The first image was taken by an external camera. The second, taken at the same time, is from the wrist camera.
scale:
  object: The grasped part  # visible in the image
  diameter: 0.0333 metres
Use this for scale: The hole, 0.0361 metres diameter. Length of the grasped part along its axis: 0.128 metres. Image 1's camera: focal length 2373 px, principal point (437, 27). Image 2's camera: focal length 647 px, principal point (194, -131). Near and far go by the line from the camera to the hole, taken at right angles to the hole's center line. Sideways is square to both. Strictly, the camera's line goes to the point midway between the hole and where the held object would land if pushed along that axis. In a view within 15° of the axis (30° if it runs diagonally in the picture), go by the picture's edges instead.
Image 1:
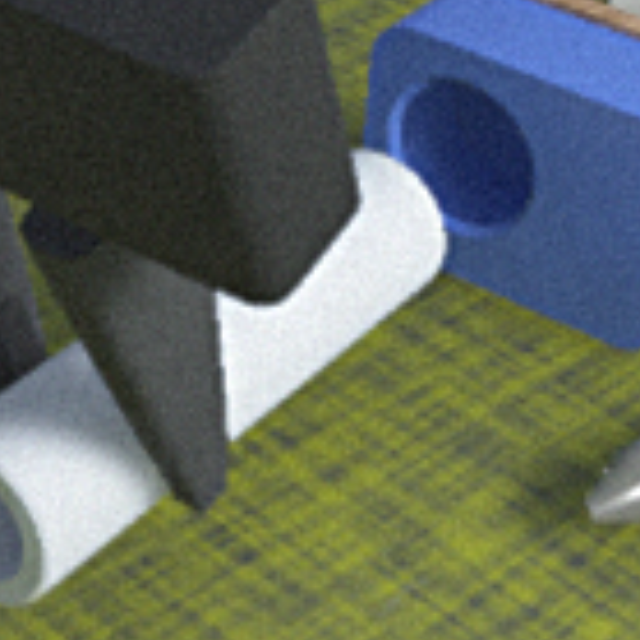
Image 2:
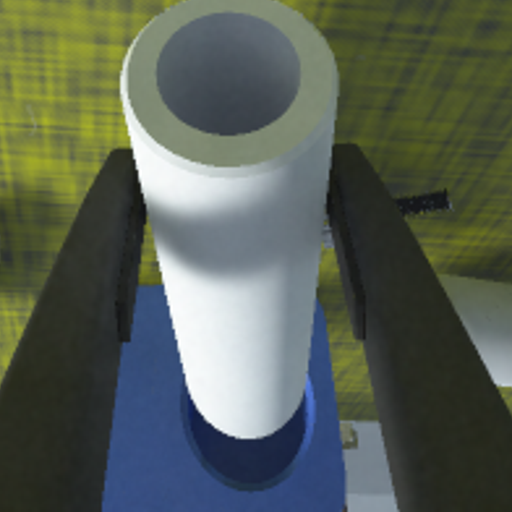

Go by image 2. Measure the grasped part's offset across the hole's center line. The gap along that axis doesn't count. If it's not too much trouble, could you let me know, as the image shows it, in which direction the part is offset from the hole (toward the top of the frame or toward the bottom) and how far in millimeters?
Toward the top of the frame, 1.0 mm
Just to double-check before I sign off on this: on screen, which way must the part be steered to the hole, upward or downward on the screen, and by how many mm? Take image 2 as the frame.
Downward, 1.0 mm
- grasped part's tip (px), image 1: (380, 221)
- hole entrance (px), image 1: (460, 158)
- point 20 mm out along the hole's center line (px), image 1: (412, 194)
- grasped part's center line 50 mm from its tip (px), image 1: (242, 325)
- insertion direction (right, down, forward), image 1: [0.54, -0.36, 0.76]
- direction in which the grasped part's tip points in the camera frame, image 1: [0.54, -0.36, 0.76]
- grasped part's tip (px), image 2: (245, 359)
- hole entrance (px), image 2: (247, 400)
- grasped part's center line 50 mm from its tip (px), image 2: (240, 282)
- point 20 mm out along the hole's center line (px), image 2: (246, 378)
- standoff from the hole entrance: 32.5 mm
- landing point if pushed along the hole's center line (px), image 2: (246, 396)
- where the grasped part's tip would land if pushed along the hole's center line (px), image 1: (460, 161)
